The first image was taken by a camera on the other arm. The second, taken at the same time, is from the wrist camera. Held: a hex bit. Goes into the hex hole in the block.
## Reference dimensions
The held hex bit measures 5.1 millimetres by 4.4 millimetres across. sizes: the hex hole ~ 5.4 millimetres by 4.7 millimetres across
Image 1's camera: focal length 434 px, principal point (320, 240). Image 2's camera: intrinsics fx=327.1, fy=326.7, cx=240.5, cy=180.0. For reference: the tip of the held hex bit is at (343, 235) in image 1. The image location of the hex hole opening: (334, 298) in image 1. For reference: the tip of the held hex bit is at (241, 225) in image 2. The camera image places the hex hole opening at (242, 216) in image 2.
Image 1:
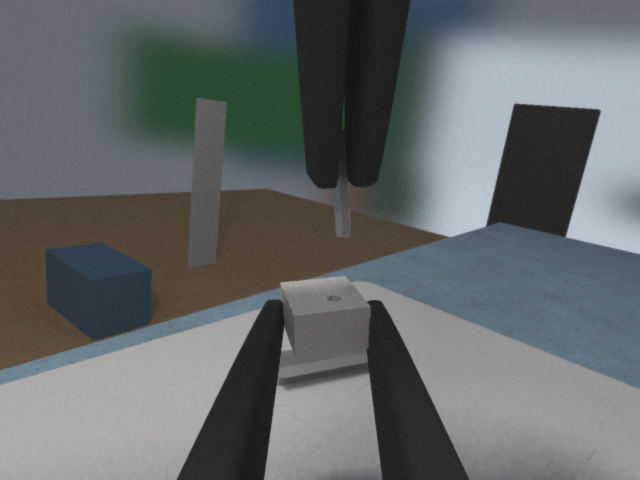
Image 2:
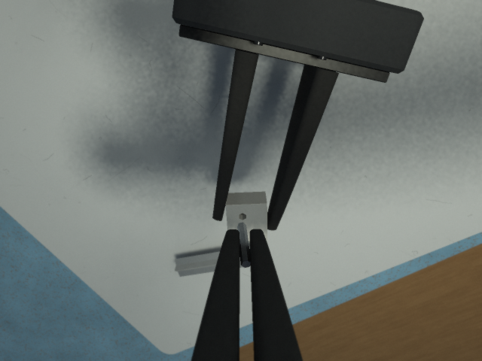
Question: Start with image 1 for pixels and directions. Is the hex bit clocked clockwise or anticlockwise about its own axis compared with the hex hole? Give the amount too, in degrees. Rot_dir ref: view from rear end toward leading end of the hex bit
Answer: Can't tell exactly from this view: somewhere between 44 degrees clockwise and 15 degrees clockwise. A closer look or another angle would help.
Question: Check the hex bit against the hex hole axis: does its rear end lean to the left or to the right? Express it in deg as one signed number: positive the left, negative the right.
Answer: 3
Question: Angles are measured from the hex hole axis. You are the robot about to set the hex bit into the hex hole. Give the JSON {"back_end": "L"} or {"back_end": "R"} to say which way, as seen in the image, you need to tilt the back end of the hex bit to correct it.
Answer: {"back_end": "R"}
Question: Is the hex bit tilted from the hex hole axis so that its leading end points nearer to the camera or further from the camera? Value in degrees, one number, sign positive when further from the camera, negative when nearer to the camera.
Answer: 1
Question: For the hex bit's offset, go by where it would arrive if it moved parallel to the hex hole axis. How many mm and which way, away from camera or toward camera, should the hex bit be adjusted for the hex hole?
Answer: 10 mm away from the camera.
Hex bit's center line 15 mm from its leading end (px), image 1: (340, 188)
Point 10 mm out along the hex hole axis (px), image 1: (333, 271)
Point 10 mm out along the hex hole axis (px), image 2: (242, 225)
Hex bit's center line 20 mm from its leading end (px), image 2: (244, 248)
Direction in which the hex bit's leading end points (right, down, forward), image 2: [-0.06, -0.44, 0.89]
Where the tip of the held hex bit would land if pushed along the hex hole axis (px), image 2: (241, 202)
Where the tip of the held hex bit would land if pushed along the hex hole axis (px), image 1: (343, 311)
